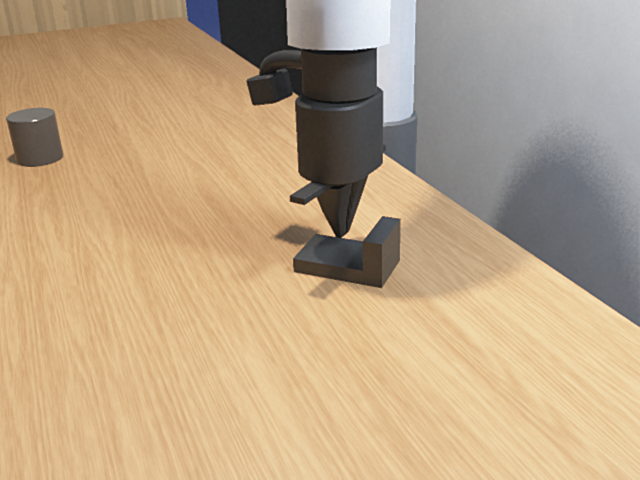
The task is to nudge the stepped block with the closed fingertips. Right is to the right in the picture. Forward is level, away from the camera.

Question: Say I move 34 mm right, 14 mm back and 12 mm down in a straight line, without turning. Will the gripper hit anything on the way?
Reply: Yes.
